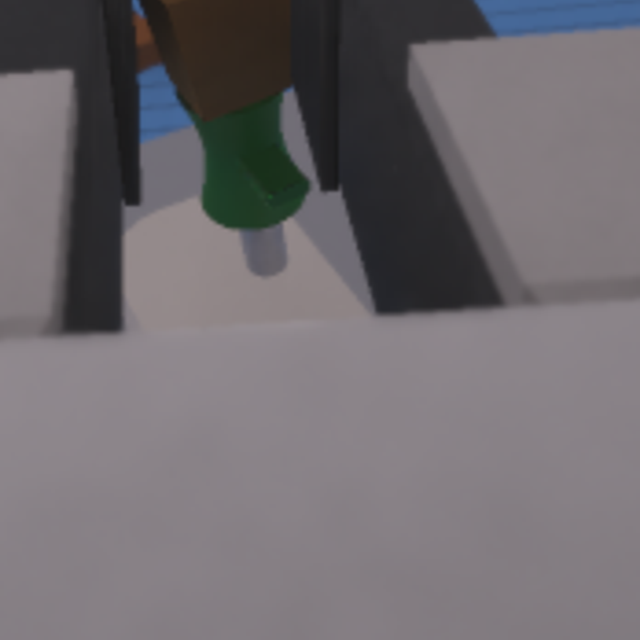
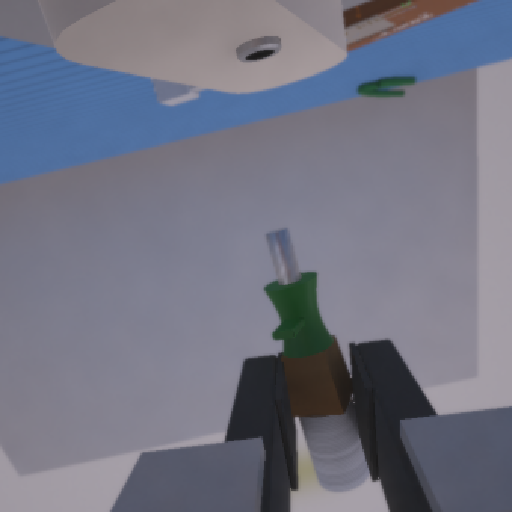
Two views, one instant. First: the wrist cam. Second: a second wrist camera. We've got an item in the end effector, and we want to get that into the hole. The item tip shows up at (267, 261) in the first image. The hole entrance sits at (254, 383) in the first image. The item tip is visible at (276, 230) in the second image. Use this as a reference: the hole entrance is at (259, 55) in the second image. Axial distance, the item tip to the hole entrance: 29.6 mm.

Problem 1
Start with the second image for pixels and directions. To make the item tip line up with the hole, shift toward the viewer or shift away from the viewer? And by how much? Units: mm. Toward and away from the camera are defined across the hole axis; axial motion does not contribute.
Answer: away, 8.0 mm

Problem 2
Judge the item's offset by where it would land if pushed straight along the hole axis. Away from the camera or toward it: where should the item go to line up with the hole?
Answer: Away from it

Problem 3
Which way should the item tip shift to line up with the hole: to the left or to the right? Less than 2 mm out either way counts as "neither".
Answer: right

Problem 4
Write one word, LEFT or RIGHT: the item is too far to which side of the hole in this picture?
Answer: LEFT

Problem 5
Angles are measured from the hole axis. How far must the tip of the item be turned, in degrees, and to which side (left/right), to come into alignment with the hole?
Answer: 4 degrees, right

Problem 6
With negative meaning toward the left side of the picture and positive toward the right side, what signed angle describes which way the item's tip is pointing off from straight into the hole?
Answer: -4°
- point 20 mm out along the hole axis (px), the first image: (240, 275)
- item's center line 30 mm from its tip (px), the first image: (223, 47)
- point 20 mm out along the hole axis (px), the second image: (282, 174)
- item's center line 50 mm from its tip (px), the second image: (332, 433)
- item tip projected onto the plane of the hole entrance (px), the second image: (237, 47)
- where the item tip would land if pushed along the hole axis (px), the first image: (287, 432)
